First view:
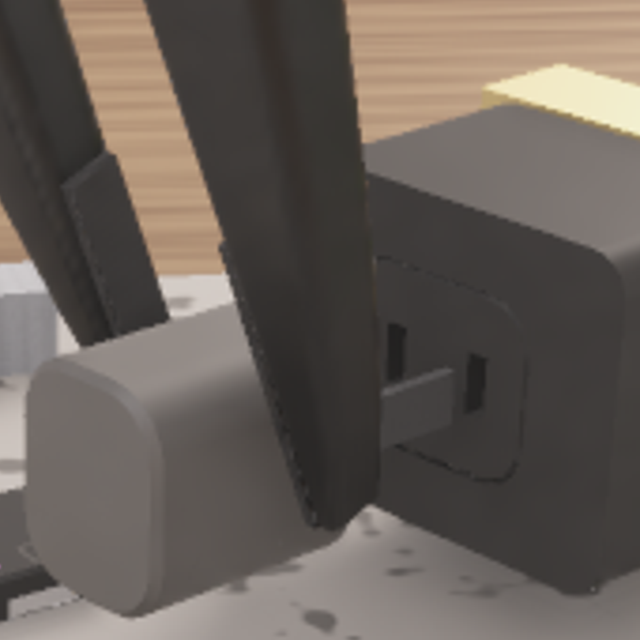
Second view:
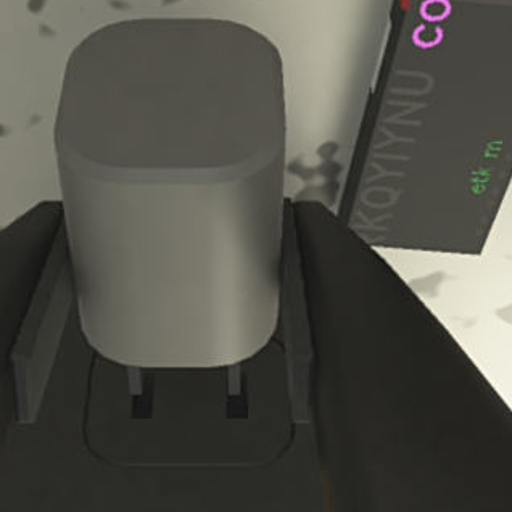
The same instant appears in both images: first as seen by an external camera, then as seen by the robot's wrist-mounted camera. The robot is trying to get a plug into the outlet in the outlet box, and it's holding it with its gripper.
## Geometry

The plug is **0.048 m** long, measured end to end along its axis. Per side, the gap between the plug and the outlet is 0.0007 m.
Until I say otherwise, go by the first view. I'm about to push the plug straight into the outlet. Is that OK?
No. Shift the plug 1 mm farther from the camera. Then guide it straight in.
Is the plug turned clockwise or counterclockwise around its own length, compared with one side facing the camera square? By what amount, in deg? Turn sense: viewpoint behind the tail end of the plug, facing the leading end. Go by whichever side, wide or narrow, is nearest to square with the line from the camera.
30° clockwise
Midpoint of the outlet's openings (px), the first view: x=435, y=370
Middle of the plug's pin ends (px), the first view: x=410, y=378
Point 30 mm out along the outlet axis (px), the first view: x=240, y=439
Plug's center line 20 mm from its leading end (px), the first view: x=280, y=424
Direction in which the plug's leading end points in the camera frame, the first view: [0.79, -0.34, 0.51]
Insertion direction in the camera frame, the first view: [0.79, -0.34, 0.51]
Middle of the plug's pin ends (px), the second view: x=186, y=376
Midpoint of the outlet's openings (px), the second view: x=190, y=394
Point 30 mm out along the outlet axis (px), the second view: x=183, y=239
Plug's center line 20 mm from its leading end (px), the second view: x=181, y=274
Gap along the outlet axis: 4 mm
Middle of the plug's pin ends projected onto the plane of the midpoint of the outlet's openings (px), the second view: x=186, y=396
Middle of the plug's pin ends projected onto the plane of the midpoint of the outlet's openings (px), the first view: x=437, y=369
